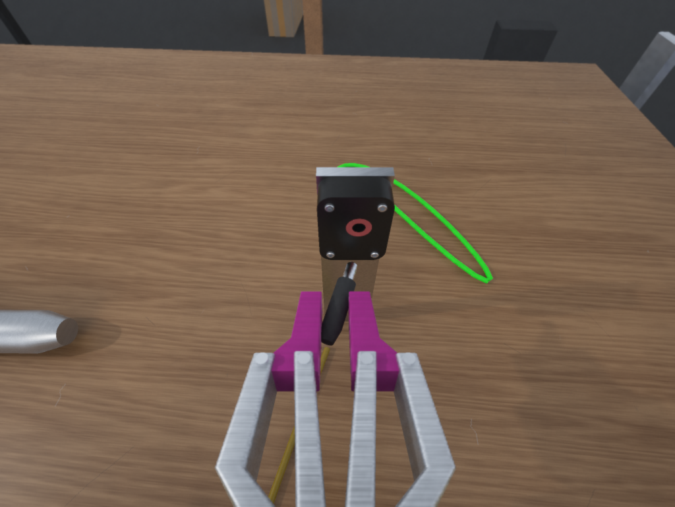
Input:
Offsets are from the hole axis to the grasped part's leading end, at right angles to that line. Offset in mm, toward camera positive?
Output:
-20 mm
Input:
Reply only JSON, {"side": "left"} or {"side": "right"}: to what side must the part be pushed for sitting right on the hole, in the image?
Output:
{"side": "right"}
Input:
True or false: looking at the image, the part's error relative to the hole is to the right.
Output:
False
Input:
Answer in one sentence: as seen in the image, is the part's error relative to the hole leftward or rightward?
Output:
Its error is leftward.
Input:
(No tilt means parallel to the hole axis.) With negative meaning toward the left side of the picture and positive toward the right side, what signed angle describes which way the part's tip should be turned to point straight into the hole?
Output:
-17°
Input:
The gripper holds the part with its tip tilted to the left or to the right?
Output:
The tip is tilted to the right.
